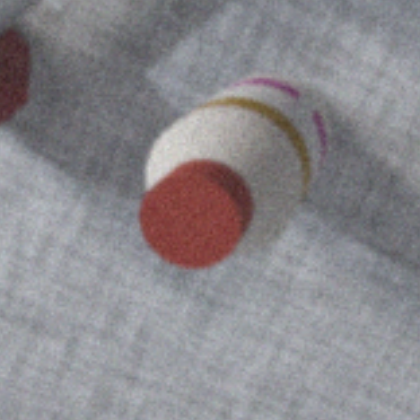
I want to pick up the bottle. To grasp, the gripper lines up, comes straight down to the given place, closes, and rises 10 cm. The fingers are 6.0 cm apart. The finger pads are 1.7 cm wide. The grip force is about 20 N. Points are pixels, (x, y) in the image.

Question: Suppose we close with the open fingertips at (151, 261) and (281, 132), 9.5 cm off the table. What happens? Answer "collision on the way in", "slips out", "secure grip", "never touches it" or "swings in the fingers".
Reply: secure grip
